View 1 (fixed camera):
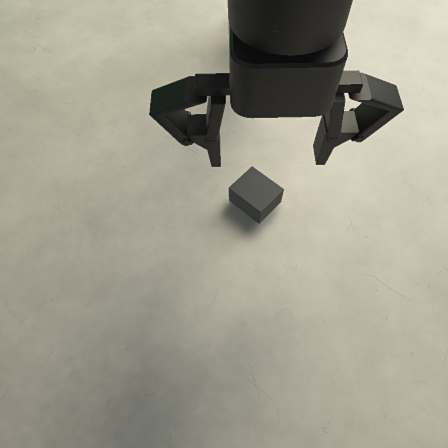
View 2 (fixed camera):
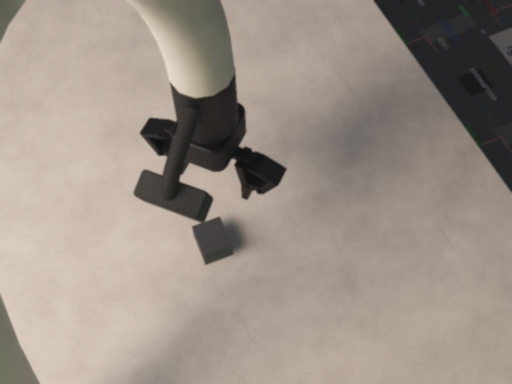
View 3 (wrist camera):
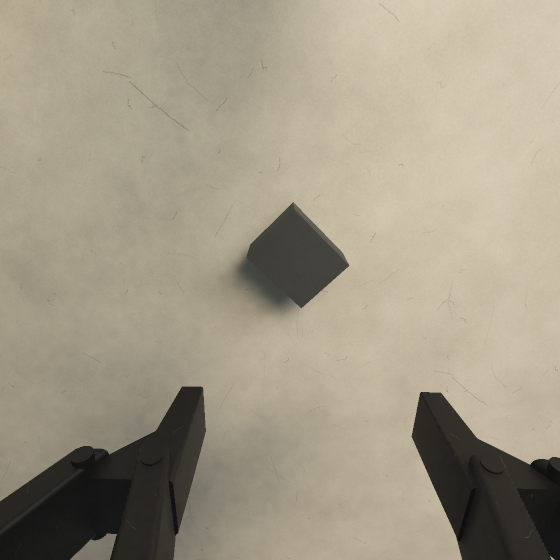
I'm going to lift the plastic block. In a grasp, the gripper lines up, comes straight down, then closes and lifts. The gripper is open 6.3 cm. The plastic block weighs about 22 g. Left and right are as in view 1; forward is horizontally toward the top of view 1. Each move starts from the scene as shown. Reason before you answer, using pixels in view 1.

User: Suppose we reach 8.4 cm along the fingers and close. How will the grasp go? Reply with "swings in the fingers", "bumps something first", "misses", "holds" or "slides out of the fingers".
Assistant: Open fingertips: [222, 217] and [295, 216]
Their height above the table: 1.2 cm
Way in: clear.
The fingers overlap it by 1.0 cm from their tips.
They meet a corner or a slope.
That's too steep for friction to hold.
Answer: slides out of the fingers

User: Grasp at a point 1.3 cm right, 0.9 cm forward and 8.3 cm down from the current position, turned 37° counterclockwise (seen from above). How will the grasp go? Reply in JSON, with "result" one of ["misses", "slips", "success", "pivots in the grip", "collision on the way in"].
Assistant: Open fingertips: [245, 227] and [300, 189]
Their height above the table: 1.3 cm
Way in: clear.
The fingers overlap it by 0.9 cm from their tips.
Width at the pads: 3.1 cm
Once gripped, the pads press on it about 5° from head-on.
Weight: about 22 g
Center of mass: [255, 194], 1.7 cm horizontally from the middle of where it's gripped
The pads can hold that.
Answer: {"result": "success"}

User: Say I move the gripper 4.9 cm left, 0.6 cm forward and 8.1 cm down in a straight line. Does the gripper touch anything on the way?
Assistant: Path of the gripper's tip: [267, 155] to [202, 209]
Height above the table: 9.6 cm to 1.5 cm
After 8.8 cm, a finger hits the plastic block at [250, 204].
Answer: Yes

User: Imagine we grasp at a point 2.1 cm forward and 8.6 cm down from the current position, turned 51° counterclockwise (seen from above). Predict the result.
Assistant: Open fingertips: [237, 221] and [278, 174]
Their height above the table: 1.0 cm
Way in: clear.
The fingers overlap it by 1.2 cm from their tips.
Width at the pads: 3.2 cm
Once gripped, the pads press on it head-on.
Weight: about 22 g
Center of mass: [255, 194], 0.3 cm horizontally from the middle of where it's gripped
The pads can hold that.
Answer: It's held firmly, and lifts cleanly.

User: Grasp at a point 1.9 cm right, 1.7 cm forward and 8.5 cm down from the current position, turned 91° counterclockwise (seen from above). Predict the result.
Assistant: Open fingertips: [276, 172] and [283, 232]
Their height above the table: 1.1 cm
Way in: clear.
The fingers overlap it by 1.1 cm from their tips.
They meet a corner or a slope.
That's too steep for friction to hold.
Answer: It slips out as the fingers close.

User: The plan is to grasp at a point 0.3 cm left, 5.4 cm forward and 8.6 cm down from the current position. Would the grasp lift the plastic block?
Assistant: Open fingertips: [219, 168] and [286, 167]
Their height above the table: 1.0 cm
Way in: clear.
The fingers overlap it by 1.2 cm from their tips.
They meet a corner or a slope.
That's too steep for friction to hold.
Answer: No.

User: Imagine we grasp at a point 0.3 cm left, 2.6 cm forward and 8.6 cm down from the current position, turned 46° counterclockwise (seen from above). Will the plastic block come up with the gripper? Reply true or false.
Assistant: Open fingertips: [230, 214] and [276, 171]
Their height above the table: 1.0 cm
Way in: clear.
The fingers overlap it by 1.1 cm from their tips.
Width at the pads: 3.1 cm
Once gripped, the pads press on it head-on.
Weight: about 22 g
Center of mass: [255, 194], 0.3 cm horizontally from the middle of where it's gripped
The pads can hold that.
Answer: true
